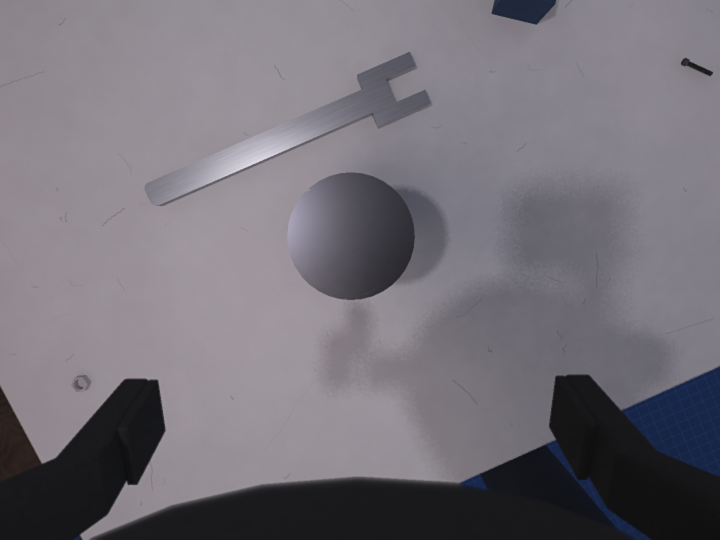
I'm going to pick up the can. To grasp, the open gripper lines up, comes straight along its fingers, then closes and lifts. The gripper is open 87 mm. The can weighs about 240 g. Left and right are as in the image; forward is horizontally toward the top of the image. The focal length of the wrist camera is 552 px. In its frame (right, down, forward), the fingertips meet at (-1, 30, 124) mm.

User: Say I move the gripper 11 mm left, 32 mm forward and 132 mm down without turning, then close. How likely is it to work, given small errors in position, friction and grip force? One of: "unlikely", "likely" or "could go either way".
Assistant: likely

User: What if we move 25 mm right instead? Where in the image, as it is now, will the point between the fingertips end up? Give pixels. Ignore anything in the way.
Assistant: (468, 403)
